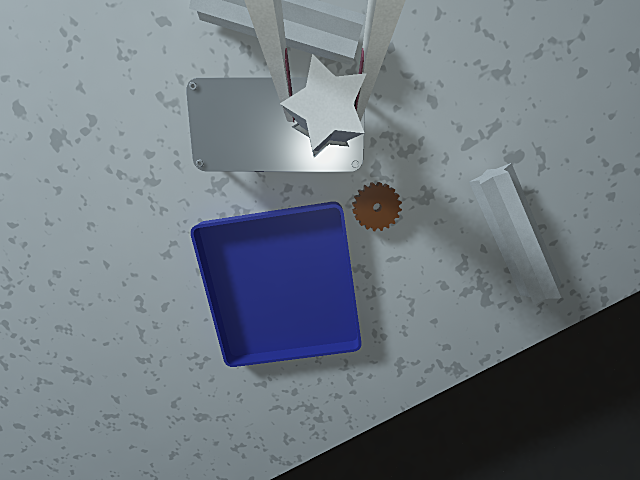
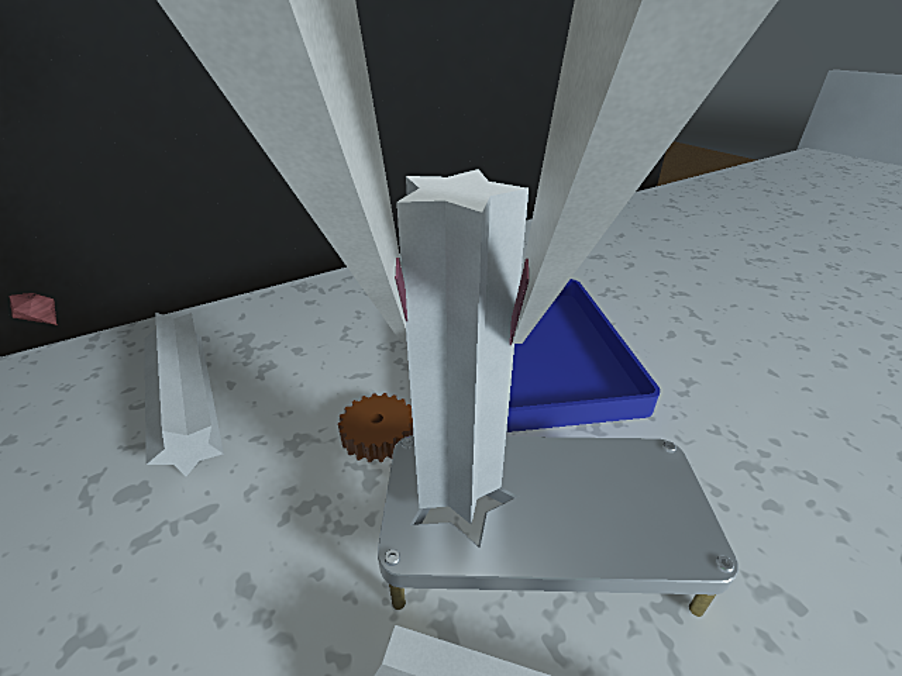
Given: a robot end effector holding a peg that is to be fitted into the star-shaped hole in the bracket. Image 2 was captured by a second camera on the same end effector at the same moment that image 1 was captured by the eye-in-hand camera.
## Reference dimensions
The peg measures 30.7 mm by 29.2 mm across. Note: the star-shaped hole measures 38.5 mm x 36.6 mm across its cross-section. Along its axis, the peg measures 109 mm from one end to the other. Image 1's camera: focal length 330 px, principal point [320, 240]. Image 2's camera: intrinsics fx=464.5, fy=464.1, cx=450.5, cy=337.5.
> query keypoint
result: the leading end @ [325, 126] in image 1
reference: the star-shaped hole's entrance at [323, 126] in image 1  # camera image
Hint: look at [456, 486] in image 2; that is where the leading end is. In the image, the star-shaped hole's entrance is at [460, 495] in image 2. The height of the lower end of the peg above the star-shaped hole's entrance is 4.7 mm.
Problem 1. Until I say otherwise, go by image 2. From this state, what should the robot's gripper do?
It's lined up and straight, so slide it straight in.
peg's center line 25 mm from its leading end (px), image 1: [325, 123]
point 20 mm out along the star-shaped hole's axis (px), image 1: [323, 124]
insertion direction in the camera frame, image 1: [0.01, -0.26, 0.97]
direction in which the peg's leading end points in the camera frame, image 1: [0.01, -0.26, 0.97]
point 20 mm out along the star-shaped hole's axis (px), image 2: [460, 459]
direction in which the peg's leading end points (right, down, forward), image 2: [0.00, 0.81, 0.58]
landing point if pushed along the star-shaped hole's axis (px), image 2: [456, 494]
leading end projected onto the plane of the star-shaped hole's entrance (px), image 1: [325, 127]
